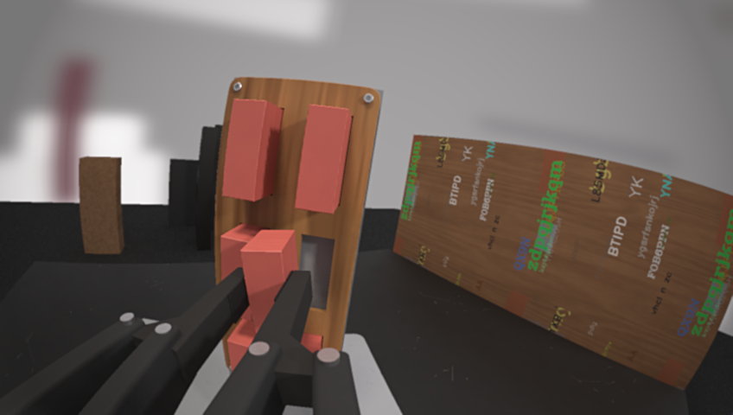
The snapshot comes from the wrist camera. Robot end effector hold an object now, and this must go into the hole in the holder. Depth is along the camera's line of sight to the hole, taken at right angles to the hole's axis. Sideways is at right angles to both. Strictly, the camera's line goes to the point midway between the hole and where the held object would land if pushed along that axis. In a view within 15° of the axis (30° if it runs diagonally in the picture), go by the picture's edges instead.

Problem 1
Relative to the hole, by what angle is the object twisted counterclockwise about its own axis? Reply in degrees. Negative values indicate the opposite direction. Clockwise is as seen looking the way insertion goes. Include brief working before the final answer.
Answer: Across its leading end, its midline runs from (266, 272) to (298, 272)
Matched to the hole, that would run from (266, 269) to (298, 275)
So it's rolled about 9° counterclockwise
=> 9
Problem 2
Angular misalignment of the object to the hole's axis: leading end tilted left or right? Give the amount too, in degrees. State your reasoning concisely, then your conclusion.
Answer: Leading end at (282, 272)
20 mm back along its center line: (271, 293)
If it were straight, that would be at (268, 293)
The difference has a component of 3.7 px right
At about 2.59 px/mm, that's 3.7 / 2.59 = 1.4 mm
Its tail end leans asin(1.4 / 20) = 4° that way, so its leading end points left
=> 4° left
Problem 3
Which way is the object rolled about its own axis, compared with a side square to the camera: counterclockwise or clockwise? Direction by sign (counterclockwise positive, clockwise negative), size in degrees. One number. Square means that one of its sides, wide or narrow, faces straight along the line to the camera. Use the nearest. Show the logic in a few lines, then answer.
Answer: Across its leading end, its midline runs from (266, 272) to (298, 272)
Square to the camera, that would run from (267, 264) to (297, 280)
So it's rolled about 30° counterclockwise
=> 30
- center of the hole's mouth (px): (313, 275)
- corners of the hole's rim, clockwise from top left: (301, 233), (335, 239), (325, 312), (295, 307)
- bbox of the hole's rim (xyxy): [295, 233, 335, 312]
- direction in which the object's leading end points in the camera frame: [-0.08, -0.19, 0.98]
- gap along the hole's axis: 13.6 mm
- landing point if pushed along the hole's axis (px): (290, 261)
